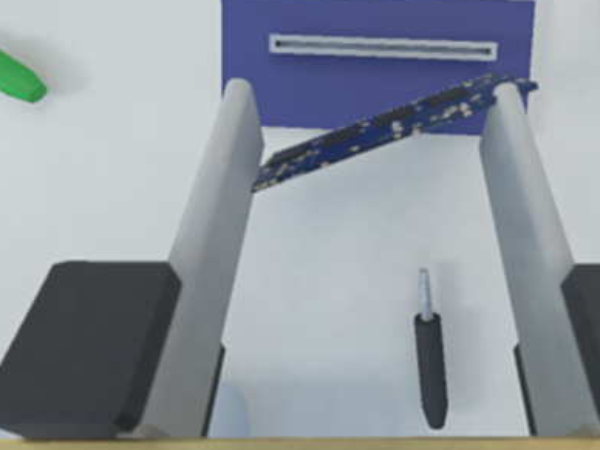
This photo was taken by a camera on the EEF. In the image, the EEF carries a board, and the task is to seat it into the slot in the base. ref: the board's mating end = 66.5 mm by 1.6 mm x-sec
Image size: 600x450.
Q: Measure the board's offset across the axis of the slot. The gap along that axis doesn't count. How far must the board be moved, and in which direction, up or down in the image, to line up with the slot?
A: 19.5 mm up

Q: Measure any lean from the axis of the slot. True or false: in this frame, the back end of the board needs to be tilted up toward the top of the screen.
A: True

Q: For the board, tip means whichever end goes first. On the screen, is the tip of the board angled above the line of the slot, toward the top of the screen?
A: Yes

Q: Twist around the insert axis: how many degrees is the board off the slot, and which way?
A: 22°, counterclockwise

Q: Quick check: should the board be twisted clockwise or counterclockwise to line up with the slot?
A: clockwise

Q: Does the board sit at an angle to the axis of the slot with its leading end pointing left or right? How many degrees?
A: left, 3°

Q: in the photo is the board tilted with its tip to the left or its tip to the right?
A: left

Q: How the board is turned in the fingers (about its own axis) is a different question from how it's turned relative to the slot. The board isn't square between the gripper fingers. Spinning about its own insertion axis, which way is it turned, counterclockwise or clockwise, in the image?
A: counterclockwise

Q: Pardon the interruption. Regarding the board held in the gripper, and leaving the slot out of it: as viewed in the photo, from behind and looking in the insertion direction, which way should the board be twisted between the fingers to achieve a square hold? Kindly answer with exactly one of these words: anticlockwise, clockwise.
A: clockwise

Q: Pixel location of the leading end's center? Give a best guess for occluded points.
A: [382, 115]

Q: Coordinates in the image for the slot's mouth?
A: [382, 47]

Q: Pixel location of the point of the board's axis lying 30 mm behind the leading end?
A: [386, 135]

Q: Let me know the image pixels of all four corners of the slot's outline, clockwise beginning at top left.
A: [277, 40], [488, 48], [487, 54], [277, 46]

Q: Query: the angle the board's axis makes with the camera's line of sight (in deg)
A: 9°

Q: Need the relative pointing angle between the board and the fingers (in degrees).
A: 37°

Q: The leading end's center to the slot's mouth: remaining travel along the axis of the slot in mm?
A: Can't tell exactly from nearly end-on: roughly 6 to 21 mm. A side view would help.

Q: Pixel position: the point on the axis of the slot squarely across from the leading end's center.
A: [380, 46]

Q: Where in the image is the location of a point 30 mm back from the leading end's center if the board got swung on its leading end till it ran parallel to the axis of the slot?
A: [378, 131]

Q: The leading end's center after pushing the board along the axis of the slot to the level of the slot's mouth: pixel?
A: [383, 110]
